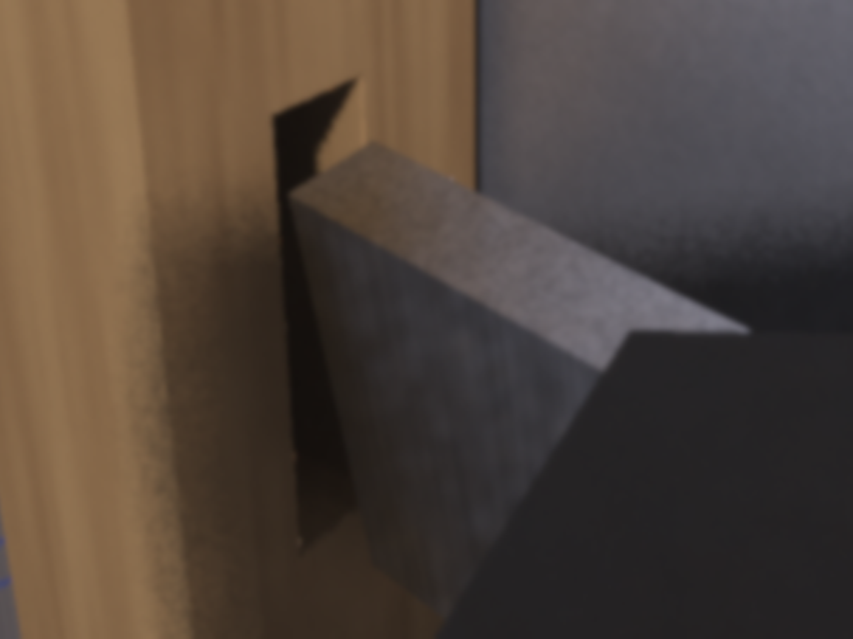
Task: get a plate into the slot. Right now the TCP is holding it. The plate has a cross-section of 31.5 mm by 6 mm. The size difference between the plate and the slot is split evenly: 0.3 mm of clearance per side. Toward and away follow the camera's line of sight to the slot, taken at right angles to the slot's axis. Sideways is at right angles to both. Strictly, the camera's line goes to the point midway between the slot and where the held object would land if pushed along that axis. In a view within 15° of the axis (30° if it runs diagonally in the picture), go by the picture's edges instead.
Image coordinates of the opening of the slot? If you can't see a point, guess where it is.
(330, 324)

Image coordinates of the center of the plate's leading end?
(370, 365)

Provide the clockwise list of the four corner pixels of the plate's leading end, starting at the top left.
(286, 192), (371, 138), (436, 500), (370, 563)

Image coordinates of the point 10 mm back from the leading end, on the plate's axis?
(484, 437)

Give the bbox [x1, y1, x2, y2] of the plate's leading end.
[286, 138, 436, 563]

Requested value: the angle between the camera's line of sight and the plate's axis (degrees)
53

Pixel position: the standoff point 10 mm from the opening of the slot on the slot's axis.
(450, 384)

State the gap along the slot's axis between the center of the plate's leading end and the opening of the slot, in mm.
3

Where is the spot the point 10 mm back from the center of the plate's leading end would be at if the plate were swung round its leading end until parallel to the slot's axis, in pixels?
(493, 428)

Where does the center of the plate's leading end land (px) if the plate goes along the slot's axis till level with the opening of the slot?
(334, 347)

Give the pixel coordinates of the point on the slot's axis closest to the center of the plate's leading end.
(366, 342)

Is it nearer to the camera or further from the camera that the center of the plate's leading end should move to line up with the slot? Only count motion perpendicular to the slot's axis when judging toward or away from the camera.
nearer

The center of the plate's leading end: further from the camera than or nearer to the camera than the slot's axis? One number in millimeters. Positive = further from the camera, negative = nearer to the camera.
2

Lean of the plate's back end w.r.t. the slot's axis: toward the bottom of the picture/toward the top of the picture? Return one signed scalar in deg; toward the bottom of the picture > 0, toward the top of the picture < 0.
4

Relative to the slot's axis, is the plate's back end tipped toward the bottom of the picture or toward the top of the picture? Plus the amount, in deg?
4 degrees down

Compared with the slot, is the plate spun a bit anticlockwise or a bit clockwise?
anticlockwise

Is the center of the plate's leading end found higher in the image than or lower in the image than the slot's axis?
lower

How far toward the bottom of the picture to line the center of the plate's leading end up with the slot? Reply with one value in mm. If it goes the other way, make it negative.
-1

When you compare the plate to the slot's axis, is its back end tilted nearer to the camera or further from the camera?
nearer

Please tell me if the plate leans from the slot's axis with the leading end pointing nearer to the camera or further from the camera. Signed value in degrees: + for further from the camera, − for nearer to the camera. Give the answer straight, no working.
2
